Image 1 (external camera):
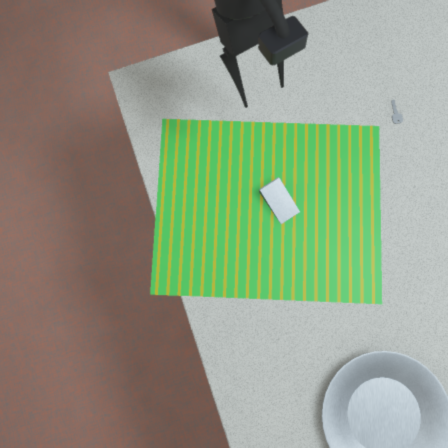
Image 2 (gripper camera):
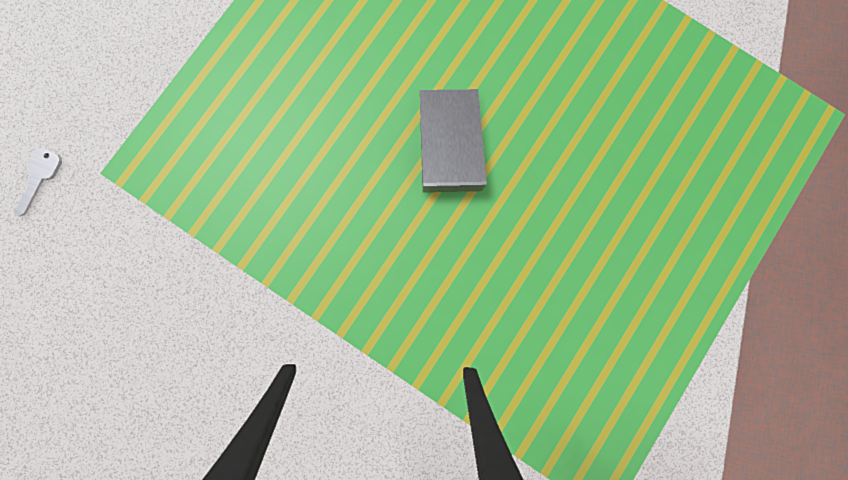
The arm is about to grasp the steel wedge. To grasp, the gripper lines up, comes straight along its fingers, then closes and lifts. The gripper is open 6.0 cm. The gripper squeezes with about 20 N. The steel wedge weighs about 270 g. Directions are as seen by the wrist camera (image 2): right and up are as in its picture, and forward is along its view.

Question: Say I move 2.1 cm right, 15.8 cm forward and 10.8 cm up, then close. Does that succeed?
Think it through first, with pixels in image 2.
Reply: Open fingertips: (388, 150) and (475, 153)
Their height above the table: 0.3 cm
Way in: a finger hits the steel wedge at (482, 159).
Answer: No.
